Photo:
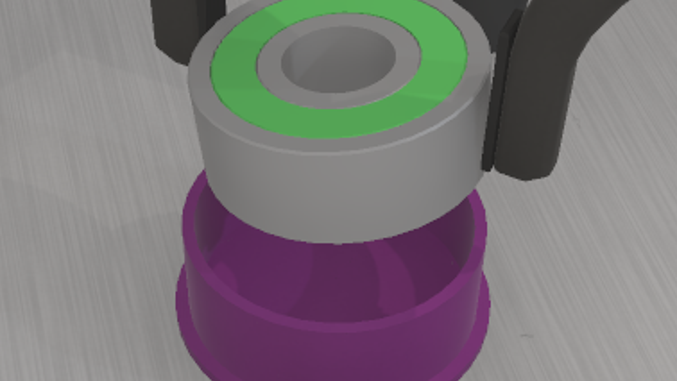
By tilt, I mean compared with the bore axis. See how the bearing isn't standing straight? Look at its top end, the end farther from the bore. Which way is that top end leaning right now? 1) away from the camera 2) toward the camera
1

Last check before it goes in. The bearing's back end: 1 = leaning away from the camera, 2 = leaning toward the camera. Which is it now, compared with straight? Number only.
1

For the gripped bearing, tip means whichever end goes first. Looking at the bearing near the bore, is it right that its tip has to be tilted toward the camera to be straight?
No

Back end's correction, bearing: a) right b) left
a

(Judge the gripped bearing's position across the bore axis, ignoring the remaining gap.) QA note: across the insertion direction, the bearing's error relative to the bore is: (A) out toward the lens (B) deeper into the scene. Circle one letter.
B

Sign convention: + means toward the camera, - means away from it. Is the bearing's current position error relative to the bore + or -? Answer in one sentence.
The error is -.

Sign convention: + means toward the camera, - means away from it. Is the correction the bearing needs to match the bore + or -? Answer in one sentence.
The correction is +.

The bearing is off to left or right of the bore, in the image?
Right

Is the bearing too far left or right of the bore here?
right
